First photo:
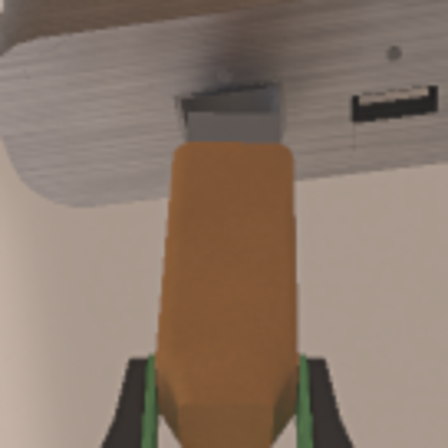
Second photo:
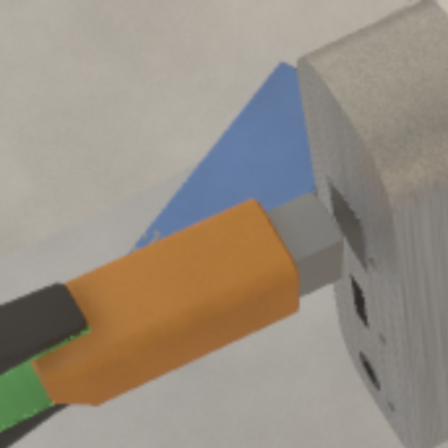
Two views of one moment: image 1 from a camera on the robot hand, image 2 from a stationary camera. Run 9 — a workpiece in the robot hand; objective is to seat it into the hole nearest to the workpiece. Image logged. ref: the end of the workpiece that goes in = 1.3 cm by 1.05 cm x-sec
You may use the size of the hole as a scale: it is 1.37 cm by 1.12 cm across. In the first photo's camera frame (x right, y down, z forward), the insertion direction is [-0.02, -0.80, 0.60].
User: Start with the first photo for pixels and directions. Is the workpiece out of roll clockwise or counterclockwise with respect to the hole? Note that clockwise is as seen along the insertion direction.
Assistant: Clockwise

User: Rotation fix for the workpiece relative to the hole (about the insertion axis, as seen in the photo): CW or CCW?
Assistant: CCW

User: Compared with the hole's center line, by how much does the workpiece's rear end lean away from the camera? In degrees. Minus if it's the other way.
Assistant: 0

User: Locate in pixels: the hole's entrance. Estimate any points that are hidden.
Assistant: (233, 125)

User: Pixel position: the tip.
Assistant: (234, 142)

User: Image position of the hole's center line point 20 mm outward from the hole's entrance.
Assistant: (237, 221)

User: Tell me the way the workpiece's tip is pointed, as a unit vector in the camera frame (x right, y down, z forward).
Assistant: [0.02, -0.80, 0.60]

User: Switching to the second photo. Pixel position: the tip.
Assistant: (328, 231)

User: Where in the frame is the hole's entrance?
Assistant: (348, 224)

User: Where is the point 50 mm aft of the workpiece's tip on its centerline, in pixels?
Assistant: (37, 365)

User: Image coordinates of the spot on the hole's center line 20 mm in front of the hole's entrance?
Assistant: (235, 279)

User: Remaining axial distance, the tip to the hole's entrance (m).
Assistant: 0.003 m

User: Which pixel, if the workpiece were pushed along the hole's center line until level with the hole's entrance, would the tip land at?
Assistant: (347, 222)

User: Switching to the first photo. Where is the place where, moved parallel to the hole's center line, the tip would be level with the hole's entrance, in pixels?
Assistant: (233, 127)
